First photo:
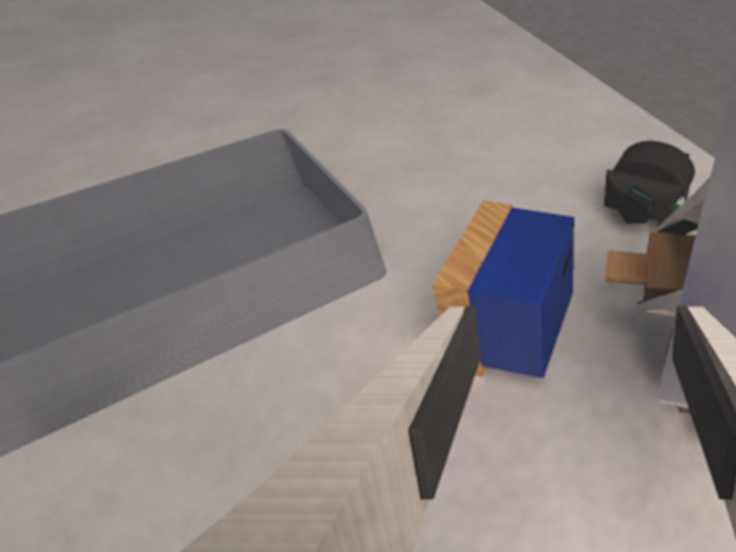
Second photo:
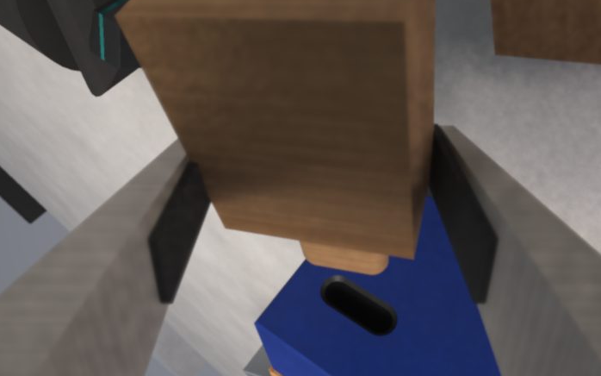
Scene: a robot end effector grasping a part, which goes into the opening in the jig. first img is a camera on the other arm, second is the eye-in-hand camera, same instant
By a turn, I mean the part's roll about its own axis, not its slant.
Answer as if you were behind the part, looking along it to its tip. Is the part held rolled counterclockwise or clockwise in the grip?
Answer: clockwise
